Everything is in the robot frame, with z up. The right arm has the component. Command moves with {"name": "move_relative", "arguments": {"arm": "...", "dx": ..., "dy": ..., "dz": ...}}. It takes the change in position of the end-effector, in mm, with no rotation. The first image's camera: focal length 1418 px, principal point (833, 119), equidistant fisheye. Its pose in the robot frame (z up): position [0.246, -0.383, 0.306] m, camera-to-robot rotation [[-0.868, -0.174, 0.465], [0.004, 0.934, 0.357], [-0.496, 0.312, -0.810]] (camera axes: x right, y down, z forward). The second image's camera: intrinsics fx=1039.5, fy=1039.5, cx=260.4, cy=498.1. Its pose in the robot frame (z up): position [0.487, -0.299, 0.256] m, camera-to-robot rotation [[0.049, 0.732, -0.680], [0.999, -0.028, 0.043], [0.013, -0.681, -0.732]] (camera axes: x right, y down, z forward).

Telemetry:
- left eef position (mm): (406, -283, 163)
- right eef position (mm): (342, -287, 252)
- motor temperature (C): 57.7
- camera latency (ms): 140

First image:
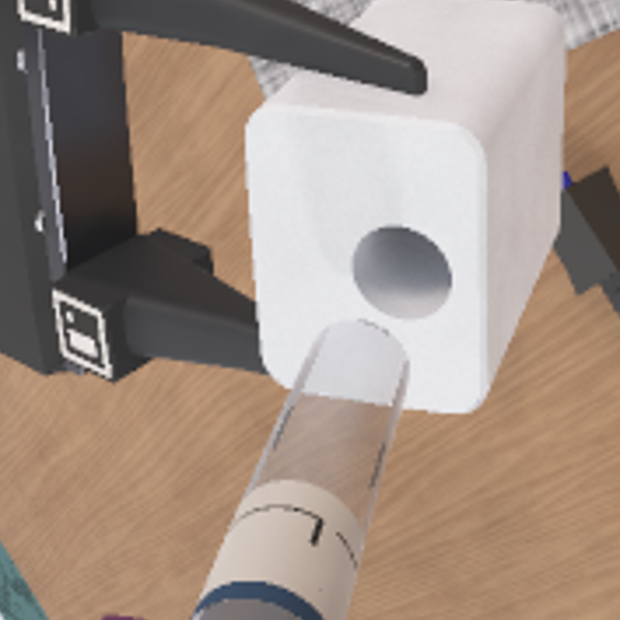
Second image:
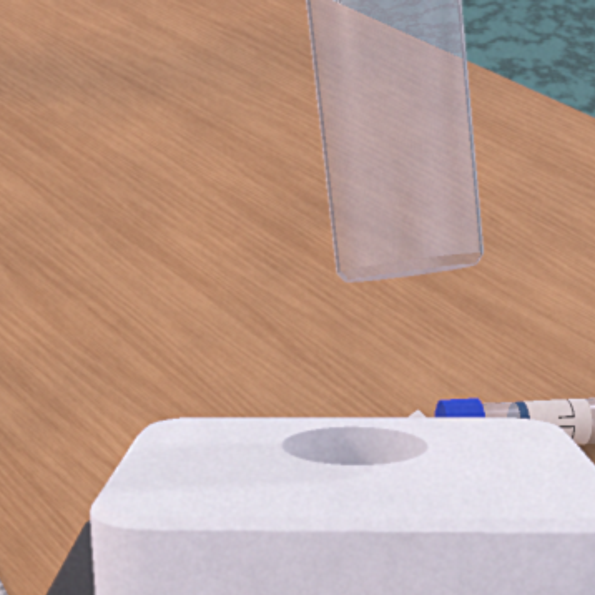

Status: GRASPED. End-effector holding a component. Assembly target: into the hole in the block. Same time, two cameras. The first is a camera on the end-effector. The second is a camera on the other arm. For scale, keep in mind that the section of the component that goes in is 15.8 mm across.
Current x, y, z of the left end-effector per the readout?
(406, -283, 163)
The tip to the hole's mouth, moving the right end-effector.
{"name": "move_relative", "arguments": {"arm": "right", "dx": 8, "dy": -6, "dz": -18}}
